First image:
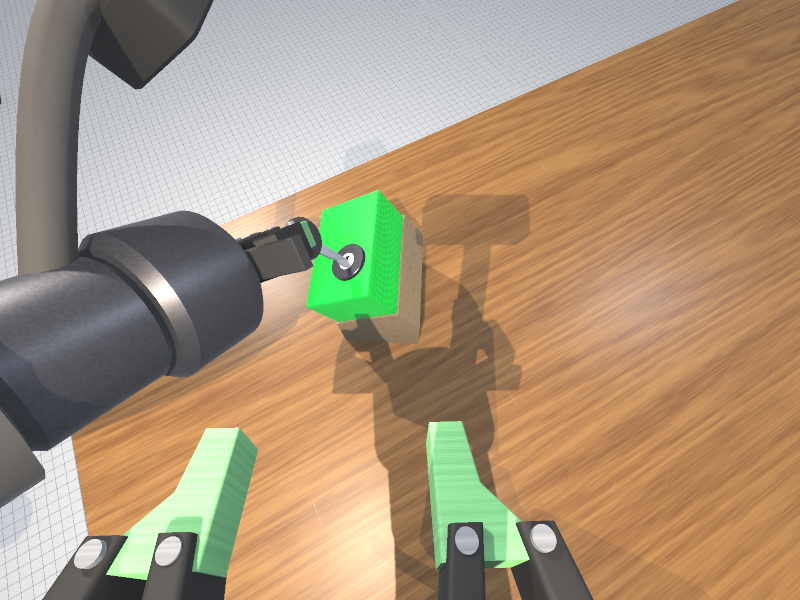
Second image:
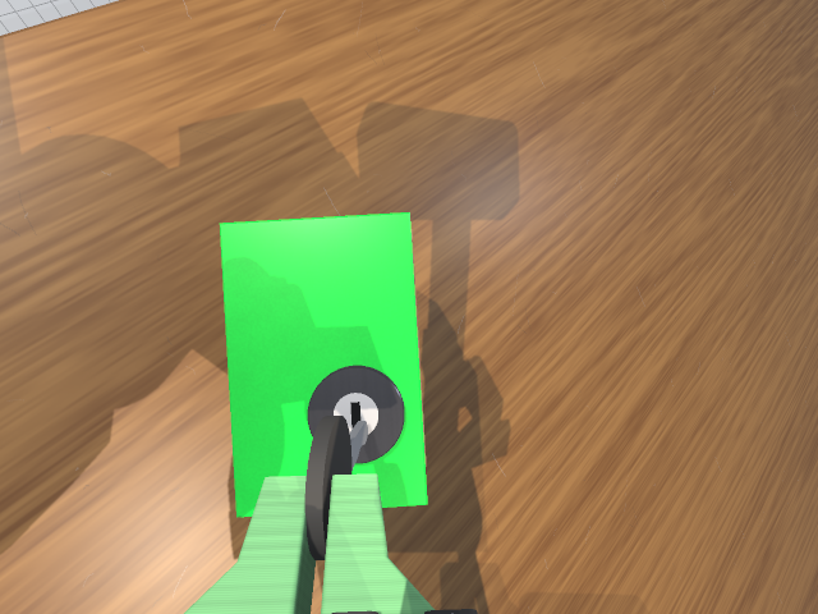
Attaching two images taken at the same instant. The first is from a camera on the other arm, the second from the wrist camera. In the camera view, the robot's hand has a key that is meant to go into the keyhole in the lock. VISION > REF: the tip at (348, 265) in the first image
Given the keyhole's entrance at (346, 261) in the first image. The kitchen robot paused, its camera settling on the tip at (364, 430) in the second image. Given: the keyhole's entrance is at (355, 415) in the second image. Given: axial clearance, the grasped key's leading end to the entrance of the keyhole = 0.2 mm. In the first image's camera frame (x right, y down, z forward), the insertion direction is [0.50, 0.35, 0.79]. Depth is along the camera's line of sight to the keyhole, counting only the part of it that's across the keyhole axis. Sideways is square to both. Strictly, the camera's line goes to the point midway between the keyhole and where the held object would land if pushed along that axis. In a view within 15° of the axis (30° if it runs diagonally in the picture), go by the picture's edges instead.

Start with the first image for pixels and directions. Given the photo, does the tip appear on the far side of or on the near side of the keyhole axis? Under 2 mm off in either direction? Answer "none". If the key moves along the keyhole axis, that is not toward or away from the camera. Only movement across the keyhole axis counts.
Near side
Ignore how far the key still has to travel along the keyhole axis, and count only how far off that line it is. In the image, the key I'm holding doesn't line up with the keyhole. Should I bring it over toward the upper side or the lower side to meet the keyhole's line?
upper
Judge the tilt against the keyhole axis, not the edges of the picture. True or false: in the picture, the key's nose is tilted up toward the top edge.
True
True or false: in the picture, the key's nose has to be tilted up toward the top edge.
False
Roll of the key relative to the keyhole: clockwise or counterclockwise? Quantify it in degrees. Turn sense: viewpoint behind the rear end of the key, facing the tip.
Clockwise, 2 degrees
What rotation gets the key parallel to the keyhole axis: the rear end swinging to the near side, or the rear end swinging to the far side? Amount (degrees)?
Near side, 4 degrees
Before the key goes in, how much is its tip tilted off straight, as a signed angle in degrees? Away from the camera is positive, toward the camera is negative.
-4°
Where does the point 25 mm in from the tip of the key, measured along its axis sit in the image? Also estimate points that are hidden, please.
(322, 250)
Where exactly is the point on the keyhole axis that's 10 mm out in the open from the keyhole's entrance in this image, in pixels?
(337, 254)
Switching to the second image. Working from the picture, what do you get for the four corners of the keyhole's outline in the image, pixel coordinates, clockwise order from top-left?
(350, 402), (359, 401), (361, 428), (352, 429)
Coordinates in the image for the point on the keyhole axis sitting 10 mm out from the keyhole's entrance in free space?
(352, 423)
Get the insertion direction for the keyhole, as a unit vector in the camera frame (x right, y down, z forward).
[-0.01, 0.01, 1.00]
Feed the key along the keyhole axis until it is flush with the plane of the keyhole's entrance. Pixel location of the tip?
(364, 430)
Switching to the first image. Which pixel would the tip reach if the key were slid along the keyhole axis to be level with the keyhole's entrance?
(348, 265)
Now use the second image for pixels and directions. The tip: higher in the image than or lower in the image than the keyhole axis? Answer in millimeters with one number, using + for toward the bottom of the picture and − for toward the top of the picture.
4.3
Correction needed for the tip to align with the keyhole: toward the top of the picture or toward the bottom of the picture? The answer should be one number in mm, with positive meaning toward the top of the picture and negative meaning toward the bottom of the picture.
4.3
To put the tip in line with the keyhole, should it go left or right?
Left
